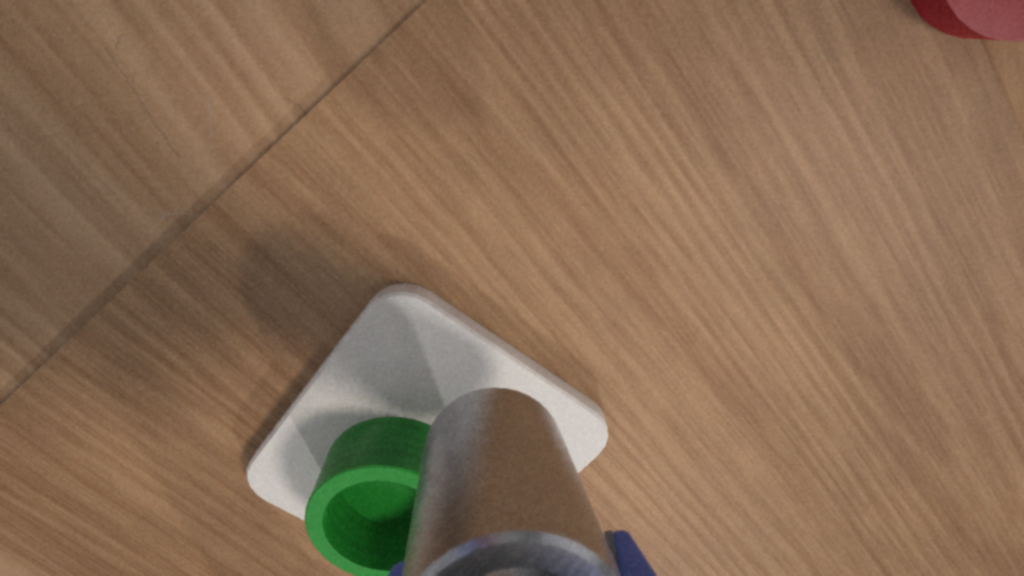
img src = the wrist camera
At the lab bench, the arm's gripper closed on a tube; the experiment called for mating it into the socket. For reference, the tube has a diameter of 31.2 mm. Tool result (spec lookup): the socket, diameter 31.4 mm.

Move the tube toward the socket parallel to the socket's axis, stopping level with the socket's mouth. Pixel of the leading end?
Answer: [494, 435]
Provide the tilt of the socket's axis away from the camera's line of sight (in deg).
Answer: 49
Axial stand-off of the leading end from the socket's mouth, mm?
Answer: 6.7 mm
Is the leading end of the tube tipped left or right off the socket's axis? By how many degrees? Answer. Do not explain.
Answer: 1° left
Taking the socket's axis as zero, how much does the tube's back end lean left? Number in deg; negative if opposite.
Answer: -1
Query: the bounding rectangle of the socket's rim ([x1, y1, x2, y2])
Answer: [322, 480, 446, 570]
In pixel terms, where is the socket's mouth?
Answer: [384, 527]
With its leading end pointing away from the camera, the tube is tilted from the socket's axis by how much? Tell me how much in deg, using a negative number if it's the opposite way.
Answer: +18
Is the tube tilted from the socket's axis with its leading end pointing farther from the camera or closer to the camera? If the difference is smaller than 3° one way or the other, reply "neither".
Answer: Farther
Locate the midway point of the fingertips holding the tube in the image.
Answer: [512, 555]
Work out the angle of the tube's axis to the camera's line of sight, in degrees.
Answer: 24
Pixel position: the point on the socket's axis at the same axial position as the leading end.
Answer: [379, 549]
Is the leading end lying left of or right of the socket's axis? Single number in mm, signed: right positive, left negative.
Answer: +23.0
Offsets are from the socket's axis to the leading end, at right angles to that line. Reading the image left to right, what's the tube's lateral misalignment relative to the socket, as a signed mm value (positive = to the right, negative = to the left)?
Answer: +23.0 mm
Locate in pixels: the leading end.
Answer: [494, 455]
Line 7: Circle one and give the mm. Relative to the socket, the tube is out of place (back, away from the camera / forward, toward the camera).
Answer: Forward, toward the camera, 33.8 mm
